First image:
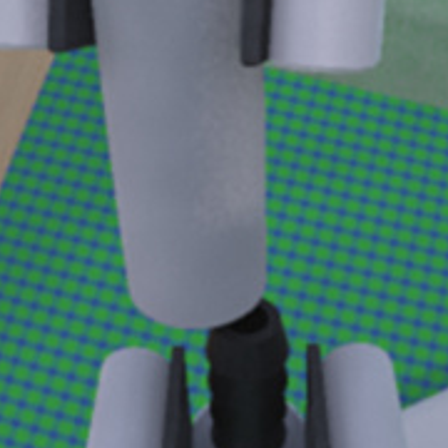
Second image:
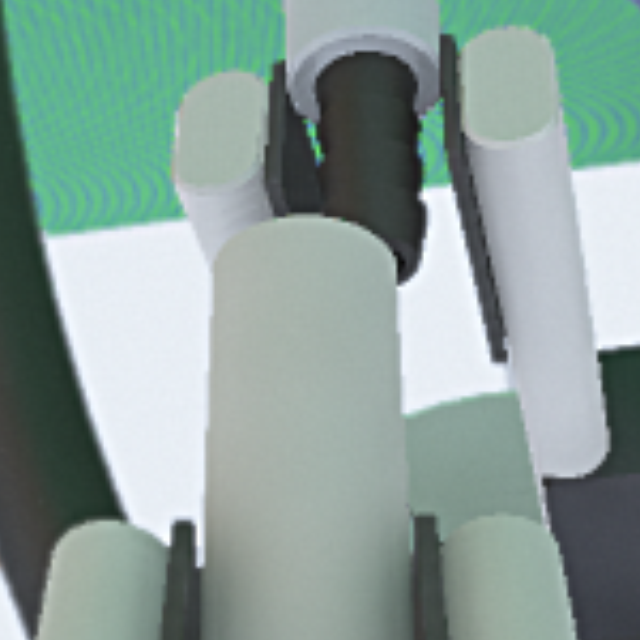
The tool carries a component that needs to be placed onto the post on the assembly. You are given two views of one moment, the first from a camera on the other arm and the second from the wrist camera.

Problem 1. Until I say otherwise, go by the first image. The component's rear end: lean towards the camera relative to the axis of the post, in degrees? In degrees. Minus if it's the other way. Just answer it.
-1

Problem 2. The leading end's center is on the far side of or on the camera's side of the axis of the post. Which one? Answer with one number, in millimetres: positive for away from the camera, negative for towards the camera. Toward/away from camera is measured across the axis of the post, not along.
4
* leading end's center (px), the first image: (197, 282)
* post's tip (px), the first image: (246, 318)
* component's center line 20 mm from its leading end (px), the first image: (185, 121)
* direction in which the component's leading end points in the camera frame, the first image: [0.00, 0.79, 0.61]
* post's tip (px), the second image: (376, 264)
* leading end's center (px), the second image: (304, 271)
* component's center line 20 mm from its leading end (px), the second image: (305, 493)
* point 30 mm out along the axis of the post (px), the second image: (395, 604)
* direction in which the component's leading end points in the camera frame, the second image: [-0.03, -0.80, 0.60]
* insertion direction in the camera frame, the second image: [-0.05, -0.81, 0.59]
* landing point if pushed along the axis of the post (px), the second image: (303, 249)
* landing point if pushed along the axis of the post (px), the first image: (198, 296)

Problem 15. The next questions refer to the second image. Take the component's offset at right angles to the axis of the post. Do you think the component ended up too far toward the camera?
Yes

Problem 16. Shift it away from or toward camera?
Away

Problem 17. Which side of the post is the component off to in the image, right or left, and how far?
Left, 6 mm

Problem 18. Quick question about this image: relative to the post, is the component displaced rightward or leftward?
It's displaced leftward.
